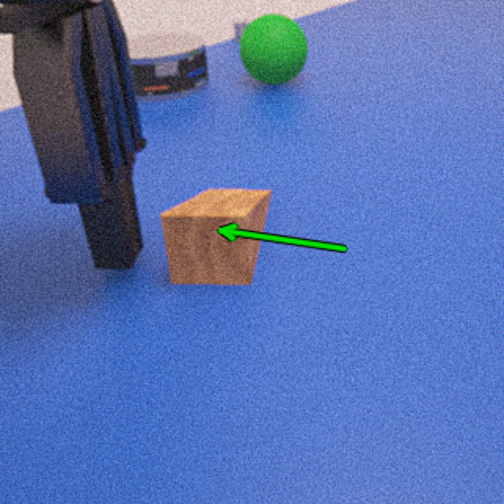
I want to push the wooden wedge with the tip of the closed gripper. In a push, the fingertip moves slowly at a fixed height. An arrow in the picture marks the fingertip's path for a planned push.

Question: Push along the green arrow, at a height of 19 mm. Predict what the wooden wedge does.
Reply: It slides, and turns clockwise by about 20° (seen from above).
